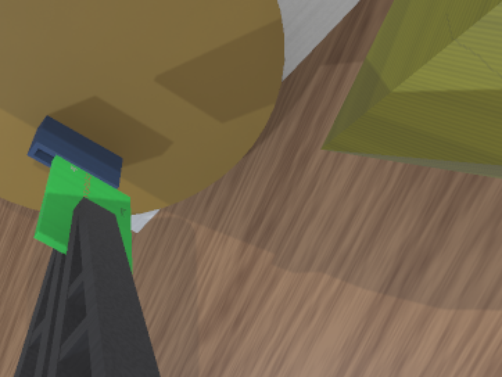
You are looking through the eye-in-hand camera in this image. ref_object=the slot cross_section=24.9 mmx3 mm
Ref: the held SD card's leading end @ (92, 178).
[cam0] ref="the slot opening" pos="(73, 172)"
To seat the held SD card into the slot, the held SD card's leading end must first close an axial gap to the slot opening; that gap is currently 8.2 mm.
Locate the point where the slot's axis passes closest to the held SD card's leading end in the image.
(68, 191)
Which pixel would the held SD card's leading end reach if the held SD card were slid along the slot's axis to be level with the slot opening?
(96, 159)
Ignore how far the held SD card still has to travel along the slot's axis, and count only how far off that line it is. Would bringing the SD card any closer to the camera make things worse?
Yes
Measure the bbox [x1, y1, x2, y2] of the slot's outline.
[33, 148, 111, 194]
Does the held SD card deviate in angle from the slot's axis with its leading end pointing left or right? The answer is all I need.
Left
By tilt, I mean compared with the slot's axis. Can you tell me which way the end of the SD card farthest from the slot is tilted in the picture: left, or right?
Right
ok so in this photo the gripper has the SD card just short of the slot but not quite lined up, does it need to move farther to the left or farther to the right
farther to the left
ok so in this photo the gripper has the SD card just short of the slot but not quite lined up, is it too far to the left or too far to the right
too far to the right
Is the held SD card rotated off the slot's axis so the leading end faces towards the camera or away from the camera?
Away
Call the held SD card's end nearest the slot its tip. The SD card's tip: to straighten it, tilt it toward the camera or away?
Toward, by 9°.
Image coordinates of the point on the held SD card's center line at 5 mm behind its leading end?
(91, 189)
